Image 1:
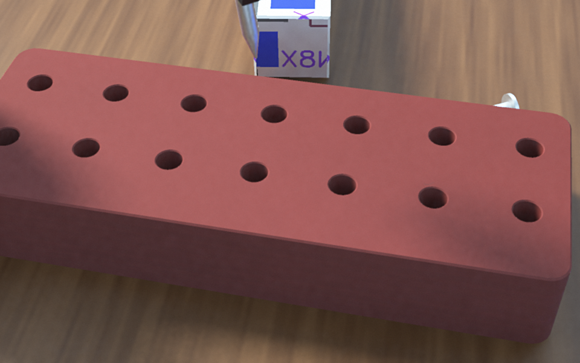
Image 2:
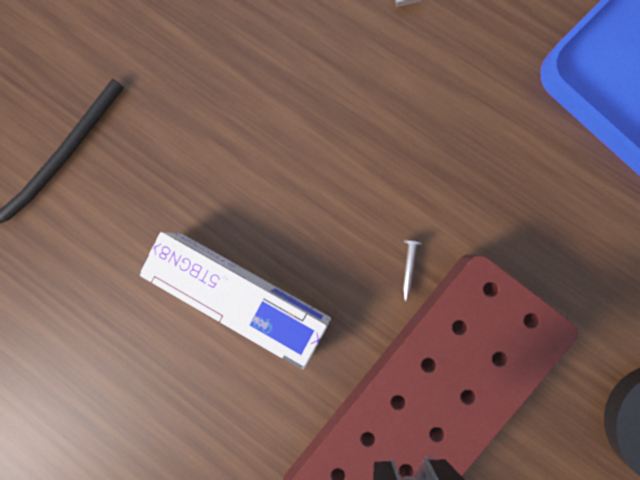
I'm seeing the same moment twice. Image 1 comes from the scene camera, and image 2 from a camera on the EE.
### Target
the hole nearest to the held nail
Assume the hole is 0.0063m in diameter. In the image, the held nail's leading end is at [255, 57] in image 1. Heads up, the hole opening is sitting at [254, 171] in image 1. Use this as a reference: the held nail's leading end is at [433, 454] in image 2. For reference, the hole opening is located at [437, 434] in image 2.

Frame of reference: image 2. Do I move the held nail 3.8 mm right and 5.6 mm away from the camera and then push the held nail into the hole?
No. Swing the held nail's back end 21 degrees right and 8 degrees away from the camera, pivoting on its tip. Then make that move, and slide it straight in.

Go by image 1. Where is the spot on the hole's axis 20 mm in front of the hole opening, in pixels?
[250, 106]

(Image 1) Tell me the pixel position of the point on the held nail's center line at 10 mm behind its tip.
[246, 12]

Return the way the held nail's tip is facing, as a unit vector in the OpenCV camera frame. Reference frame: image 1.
[0.18, 0.89, 0.41]

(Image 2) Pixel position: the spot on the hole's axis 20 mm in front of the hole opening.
[445, 456]

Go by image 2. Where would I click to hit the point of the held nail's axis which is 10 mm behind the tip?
[426, 466]

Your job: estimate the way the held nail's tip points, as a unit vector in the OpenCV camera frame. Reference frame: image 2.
[0.48, 0.02, 0.87]

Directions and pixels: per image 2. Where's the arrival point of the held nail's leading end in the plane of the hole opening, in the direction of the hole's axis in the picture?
[424, 424]

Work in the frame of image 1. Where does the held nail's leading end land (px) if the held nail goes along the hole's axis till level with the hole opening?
[260, 152]

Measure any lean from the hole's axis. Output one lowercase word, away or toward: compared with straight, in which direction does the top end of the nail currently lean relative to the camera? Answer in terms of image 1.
away
